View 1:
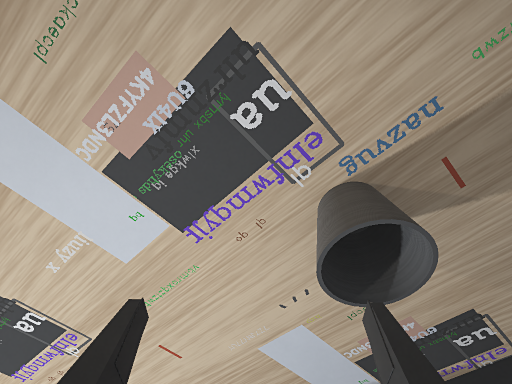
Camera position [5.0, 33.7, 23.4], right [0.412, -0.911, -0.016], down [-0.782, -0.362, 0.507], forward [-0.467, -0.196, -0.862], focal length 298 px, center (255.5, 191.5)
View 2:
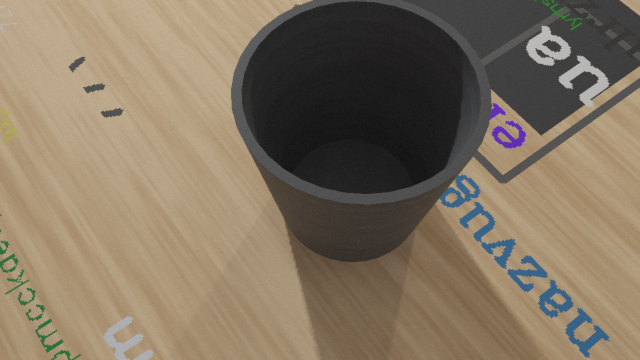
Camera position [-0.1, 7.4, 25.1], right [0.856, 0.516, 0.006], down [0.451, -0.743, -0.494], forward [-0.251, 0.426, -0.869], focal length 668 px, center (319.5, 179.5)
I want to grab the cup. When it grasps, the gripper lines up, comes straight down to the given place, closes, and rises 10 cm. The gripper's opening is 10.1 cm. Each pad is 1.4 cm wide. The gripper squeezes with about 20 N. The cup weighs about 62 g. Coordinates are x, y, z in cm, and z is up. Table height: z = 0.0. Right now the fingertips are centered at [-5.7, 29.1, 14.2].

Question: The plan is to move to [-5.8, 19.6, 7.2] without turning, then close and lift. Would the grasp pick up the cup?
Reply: Yes.

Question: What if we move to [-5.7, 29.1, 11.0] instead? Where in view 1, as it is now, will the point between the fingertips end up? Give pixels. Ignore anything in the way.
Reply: [256, 260]

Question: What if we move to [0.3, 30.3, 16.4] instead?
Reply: [300, 236]

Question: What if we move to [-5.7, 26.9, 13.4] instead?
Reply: [294, 306]

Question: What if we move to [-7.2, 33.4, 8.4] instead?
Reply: [185, 223]

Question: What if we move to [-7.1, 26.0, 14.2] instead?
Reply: [298, 342]

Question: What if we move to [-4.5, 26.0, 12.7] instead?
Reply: [320, 286]

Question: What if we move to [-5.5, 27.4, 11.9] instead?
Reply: [287, 277]
